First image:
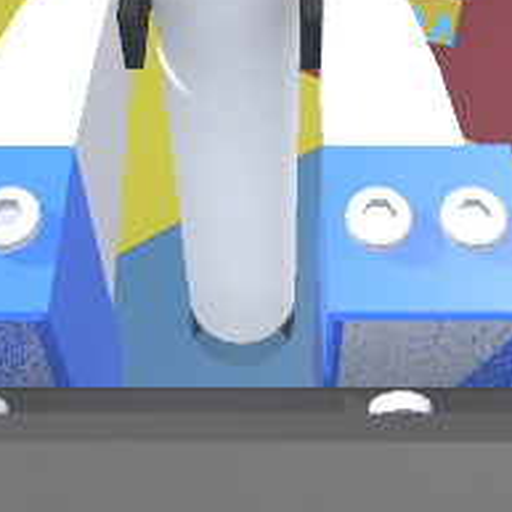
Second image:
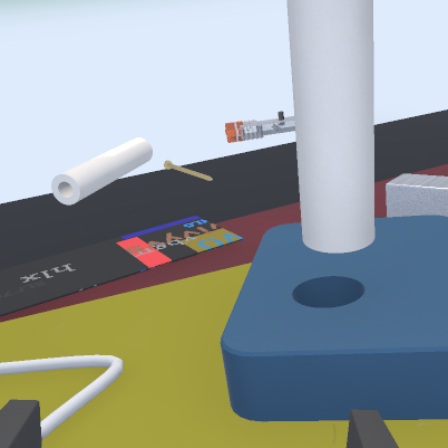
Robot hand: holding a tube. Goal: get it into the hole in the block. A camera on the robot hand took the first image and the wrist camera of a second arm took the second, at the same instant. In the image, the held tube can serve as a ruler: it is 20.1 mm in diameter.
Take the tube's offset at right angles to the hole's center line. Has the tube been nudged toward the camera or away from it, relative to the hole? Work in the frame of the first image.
Toward it
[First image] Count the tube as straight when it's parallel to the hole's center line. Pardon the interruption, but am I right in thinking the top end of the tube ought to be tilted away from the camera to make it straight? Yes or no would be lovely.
Yes
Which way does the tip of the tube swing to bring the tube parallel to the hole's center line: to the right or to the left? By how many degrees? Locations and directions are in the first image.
2° left
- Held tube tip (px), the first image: (242, 292)
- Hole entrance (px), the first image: (242, 317)
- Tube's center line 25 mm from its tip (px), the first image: (238, 224)
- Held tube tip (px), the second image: (338, 237)
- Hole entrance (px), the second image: (328, 291)
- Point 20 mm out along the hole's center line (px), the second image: (323, 227)
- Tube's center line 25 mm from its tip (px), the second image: (335, 149)
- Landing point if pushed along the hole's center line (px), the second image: (342, 295)
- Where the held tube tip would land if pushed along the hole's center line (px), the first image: (241, 341)
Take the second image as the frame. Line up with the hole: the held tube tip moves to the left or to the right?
Left
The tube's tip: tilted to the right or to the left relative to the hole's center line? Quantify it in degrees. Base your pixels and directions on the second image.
2° left
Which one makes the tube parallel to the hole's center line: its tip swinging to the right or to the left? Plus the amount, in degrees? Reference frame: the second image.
2° right
